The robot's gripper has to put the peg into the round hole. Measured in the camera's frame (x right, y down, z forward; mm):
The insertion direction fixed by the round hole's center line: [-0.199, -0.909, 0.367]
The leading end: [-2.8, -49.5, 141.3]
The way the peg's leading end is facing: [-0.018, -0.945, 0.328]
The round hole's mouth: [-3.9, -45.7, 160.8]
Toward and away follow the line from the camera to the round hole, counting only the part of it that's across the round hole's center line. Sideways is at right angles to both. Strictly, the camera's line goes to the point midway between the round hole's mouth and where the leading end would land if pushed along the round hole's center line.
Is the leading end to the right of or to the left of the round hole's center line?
right
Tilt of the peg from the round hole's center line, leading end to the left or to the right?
right
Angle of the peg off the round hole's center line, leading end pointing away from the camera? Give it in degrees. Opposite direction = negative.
-1
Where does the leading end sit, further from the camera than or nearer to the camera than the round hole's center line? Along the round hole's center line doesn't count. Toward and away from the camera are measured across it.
nearer
